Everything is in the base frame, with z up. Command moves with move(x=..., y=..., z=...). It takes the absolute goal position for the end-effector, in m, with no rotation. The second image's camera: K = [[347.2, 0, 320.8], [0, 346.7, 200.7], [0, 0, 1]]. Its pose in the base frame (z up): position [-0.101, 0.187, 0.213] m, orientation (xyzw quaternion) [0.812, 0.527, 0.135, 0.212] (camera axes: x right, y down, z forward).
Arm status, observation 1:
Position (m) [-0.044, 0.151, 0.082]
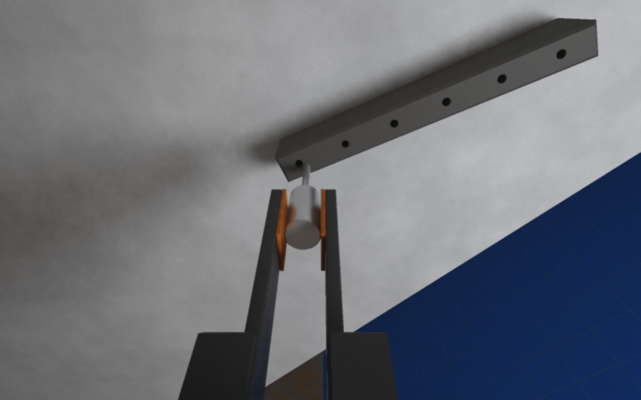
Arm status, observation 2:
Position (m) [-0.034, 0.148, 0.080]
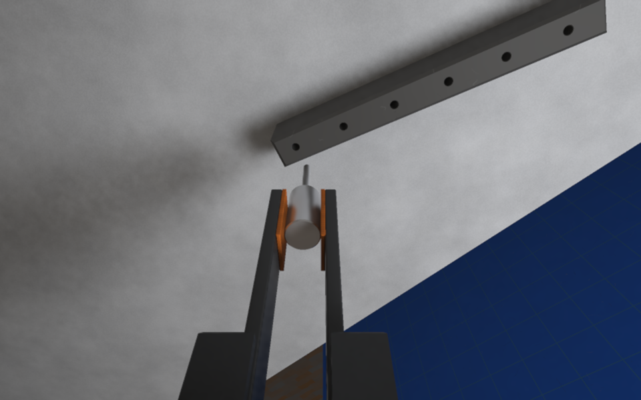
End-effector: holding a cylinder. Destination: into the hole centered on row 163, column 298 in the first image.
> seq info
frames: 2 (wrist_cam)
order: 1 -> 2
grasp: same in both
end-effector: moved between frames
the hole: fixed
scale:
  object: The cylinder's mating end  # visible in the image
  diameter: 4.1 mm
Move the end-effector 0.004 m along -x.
move(x=-0.038, y=0.148, z=0.080)
